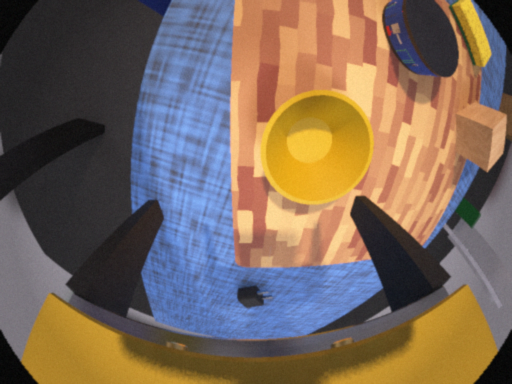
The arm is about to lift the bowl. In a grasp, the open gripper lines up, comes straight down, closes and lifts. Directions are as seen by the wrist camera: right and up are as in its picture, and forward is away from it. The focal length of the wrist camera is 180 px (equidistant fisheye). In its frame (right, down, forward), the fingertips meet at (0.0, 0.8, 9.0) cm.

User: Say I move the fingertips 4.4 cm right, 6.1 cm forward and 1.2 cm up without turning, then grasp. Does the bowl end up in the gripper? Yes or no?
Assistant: No

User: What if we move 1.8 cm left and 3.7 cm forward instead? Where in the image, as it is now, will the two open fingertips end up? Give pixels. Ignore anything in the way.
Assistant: (165, 204) and (305, 201)

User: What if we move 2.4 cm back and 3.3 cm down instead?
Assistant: (144, 282) and (370, 278)
